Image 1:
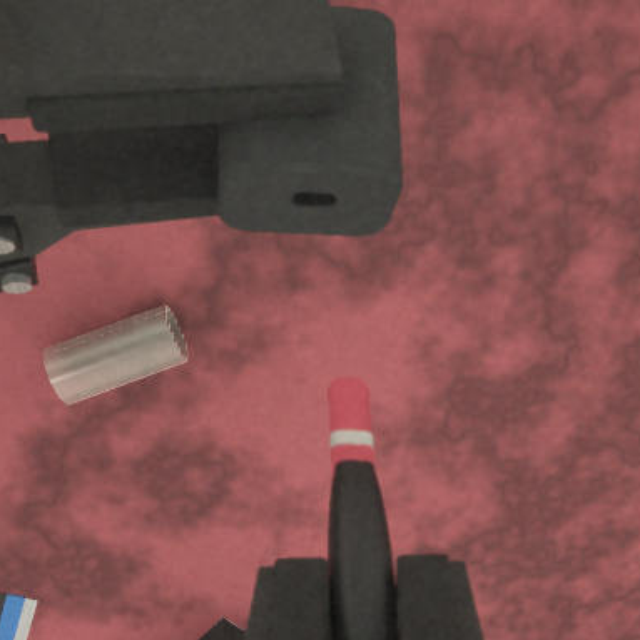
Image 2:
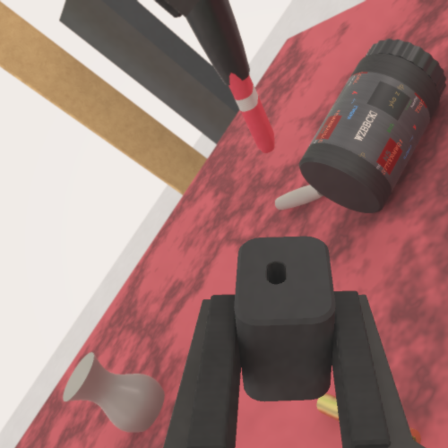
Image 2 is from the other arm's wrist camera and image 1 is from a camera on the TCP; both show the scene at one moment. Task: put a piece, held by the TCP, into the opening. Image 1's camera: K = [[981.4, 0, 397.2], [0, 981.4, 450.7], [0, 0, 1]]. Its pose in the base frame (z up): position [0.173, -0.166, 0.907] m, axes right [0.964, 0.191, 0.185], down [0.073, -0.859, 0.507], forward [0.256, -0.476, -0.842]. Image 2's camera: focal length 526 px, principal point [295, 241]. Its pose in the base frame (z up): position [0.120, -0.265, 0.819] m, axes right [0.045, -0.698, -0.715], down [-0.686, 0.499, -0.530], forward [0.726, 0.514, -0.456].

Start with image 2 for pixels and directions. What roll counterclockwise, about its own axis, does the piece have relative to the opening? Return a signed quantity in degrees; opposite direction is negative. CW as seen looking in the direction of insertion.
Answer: -2
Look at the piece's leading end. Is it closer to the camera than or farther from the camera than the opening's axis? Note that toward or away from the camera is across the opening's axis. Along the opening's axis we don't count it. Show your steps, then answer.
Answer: Image 2: tip at [268, 146], opening at [276, 272]
Image 1: tip at [347, 382], opening at [314, 200]
Let g be the gap along the axis, d the offset away from image 2's camera, and s the offset to the right in image 2
s ≈ -0.4 mm
In image 2 it looks 22.3 mm out along the axis: 0.72 g + 0.69 d = 22.3
In image 1 it looks 3.9 mm across the axis (right is positive): 1.0 d - 0.1 s = 3.9
Solving: g = 27.3 mm, d = 3.9 mm
Answer: Farther
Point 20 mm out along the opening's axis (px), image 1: [317, 332]
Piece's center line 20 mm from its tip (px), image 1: [356, 510]
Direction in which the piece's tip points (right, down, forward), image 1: [-0.08, -0.84, 0.54]
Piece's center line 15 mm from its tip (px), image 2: [234, 69]
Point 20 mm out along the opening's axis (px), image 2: [273, 192]
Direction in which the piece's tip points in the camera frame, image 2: [0.33, 0.70, 0.64]
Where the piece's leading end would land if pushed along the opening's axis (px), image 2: [273, 259]
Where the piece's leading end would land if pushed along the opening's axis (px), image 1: [341, 199]
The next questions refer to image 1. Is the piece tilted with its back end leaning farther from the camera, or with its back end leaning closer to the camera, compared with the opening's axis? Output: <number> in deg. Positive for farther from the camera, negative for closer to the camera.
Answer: -19
